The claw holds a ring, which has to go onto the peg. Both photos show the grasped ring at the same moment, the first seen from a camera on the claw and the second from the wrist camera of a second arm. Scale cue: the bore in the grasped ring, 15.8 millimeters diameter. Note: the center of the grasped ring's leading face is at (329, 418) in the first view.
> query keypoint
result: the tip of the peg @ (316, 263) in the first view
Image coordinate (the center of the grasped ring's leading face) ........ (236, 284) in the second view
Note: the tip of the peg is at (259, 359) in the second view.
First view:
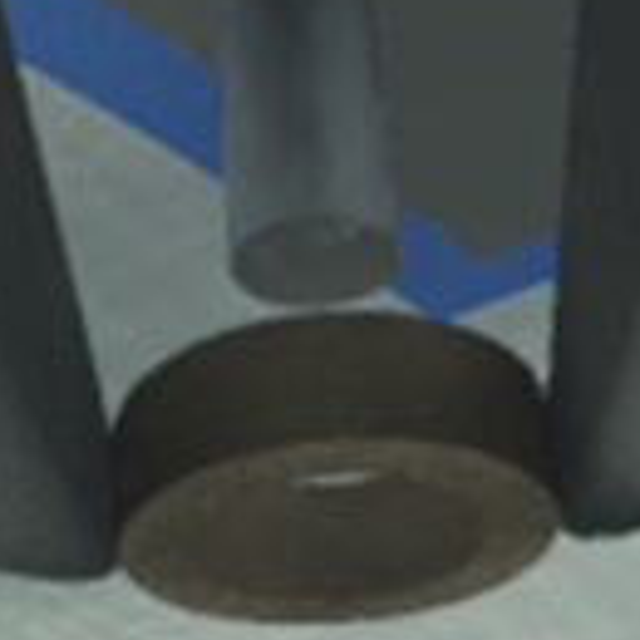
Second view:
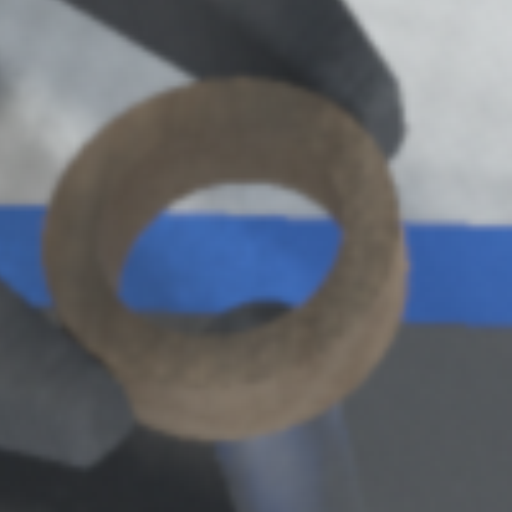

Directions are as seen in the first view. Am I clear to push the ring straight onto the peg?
Yes. It's lined up and straight, so slide it straight on.
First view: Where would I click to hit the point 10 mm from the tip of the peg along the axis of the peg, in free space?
(328, 408)
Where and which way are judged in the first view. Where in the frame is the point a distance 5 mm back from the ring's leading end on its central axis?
(336, 498)
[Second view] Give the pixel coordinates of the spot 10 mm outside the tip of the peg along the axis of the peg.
(241, 292)
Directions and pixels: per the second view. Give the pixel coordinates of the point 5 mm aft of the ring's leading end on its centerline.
(226, 247)
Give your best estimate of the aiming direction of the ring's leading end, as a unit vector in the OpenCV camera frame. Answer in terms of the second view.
[-0.01, 0.57, 0.82]
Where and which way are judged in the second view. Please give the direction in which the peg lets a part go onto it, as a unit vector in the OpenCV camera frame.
[-0.01, 0.57, 0.82]
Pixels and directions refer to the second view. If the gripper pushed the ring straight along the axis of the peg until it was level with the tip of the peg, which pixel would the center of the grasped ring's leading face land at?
(257, 357)
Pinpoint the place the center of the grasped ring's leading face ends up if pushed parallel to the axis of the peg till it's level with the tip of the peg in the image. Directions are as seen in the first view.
(316, 260)
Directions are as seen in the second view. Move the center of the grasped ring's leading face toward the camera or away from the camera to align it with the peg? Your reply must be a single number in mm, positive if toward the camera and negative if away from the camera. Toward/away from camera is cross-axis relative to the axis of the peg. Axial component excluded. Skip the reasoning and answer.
0.3
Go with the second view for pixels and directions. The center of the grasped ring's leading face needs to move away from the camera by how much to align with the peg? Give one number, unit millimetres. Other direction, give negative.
-0.3
